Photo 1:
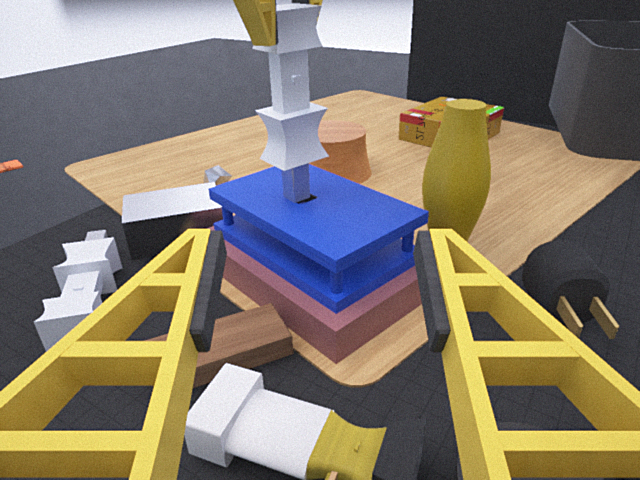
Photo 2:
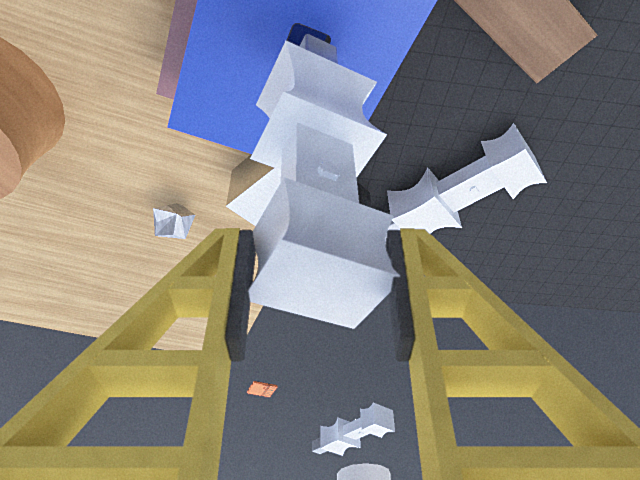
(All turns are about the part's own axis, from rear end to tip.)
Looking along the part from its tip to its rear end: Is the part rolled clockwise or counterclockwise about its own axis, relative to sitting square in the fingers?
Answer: counterclockwise

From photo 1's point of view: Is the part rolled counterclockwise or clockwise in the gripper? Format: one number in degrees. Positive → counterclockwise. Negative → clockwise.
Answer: -26

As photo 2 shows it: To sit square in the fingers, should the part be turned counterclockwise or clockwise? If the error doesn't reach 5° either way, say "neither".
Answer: counterclockwise
